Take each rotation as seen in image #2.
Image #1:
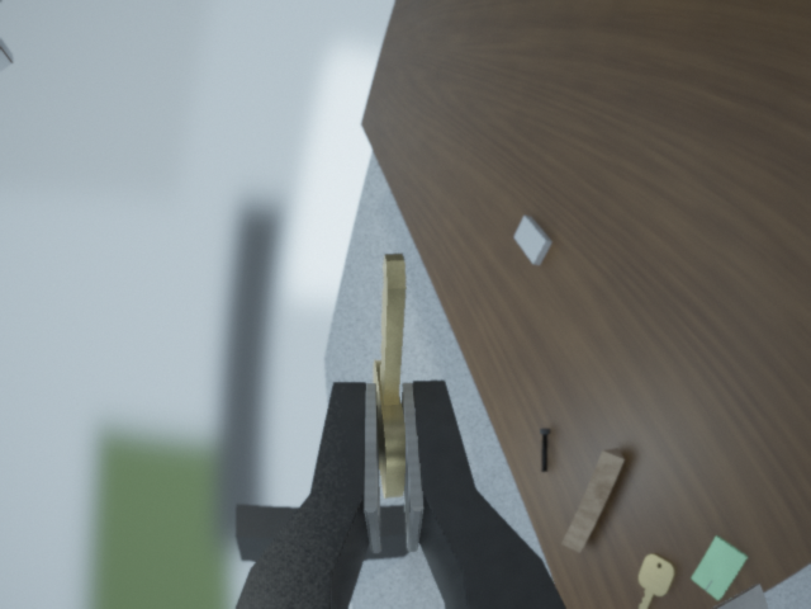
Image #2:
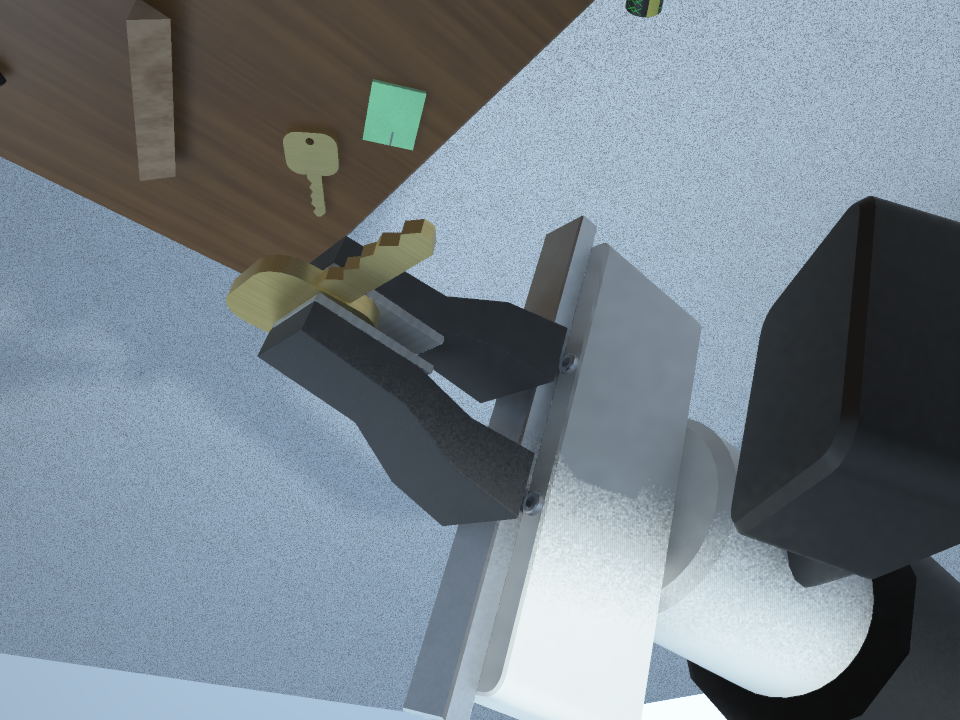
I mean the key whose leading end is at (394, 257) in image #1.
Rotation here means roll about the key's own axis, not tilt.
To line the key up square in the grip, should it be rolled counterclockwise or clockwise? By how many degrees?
Clockwise, 5.3 deg

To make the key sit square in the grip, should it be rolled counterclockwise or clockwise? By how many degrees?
Clockwise, 5.3 deg
